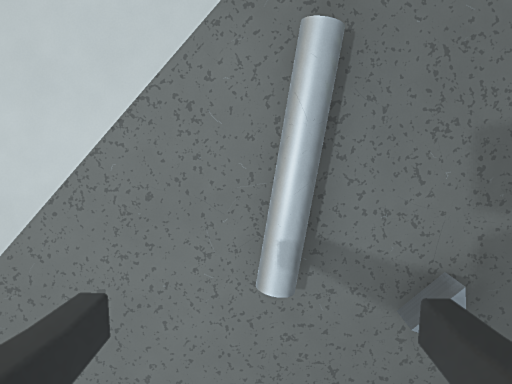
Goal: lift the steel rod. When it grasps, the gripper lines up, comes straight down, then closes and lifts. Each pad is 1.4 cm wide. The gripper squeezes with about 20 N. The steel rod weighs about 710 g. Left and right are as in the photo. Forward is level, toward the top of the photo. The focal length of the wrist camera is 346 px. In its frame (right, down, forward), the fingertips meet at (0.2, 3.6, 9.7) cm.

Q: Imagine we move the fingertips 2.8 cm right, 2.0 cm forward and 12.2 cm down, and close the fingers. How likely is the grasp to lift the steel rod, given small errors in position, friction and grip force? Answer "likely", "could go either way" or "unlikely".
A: could go either way
